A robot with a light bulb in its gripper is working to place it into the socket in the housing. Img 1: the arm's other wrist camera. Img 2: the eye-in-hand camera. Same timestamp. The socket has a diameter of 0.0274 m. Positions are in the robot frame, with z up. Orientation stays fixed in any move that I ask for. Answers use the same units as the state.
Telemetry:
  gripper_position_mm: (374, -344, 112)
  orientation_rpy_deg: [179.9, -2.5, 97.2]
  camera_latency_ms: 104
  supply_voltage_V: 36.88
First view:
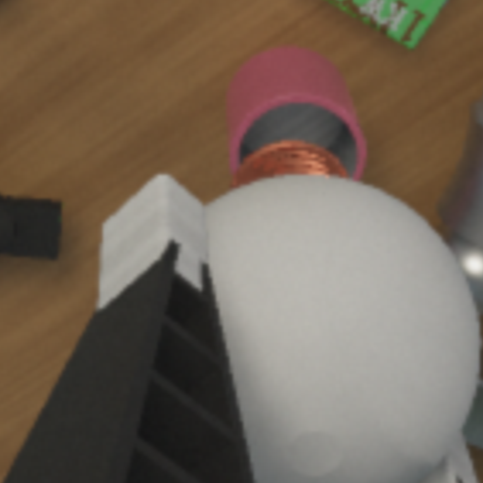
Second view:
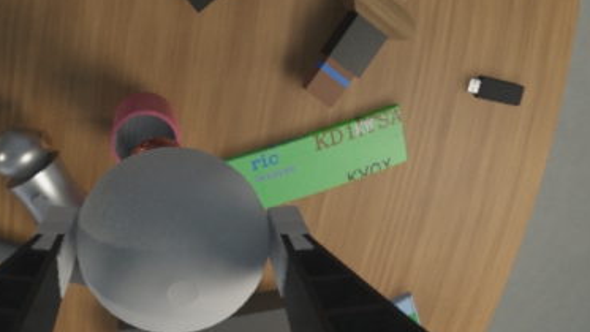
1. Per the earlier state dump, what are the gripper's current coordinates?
(374, -344, 112)
